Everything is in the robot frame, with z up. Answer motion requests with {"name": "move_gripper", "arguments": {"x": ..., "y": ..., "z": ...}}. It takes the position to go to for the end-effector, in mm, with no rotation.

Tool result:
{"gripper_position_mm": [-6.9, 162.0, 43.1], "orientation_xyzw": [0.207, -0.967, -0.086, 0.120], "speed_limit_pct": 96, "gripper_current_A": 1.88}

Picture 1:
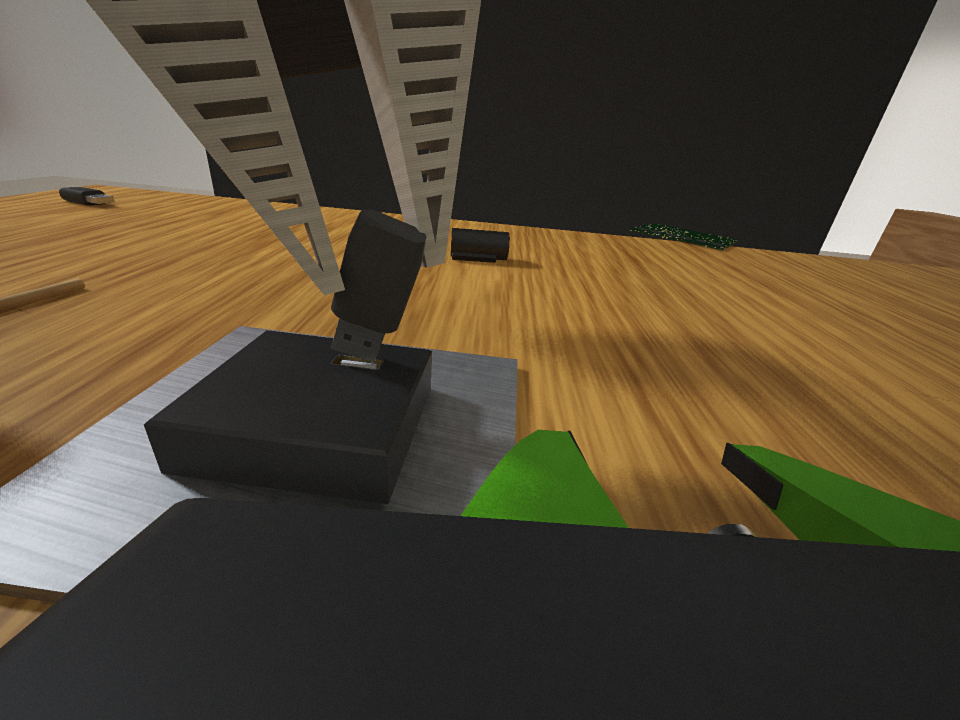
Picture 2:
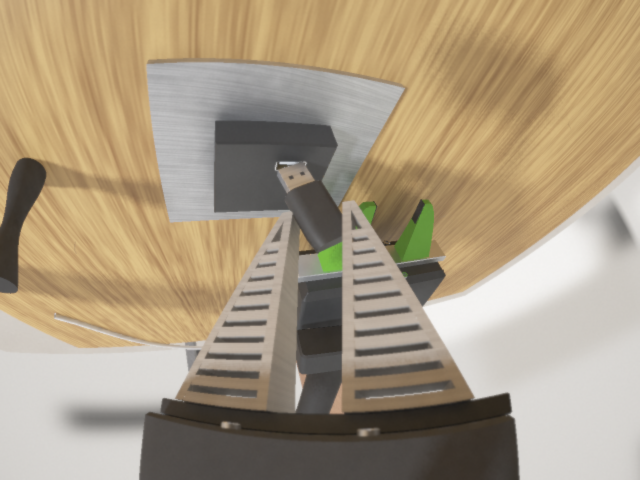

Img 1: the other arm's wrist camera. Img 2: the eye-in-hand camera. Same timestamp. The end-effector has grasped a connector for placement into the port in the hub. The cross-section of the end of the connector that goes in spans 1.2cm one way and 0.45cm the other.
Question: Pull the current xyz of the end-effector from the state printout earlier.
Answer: [-6.9, 162.0, 43.1]
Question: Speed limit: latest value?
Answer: 96%
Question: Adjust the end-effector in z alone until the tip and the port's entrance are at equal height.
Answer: {"name": "move_gripper", "arguments": {"x": -6.9, "y": 162.0, "z": 40.7}}
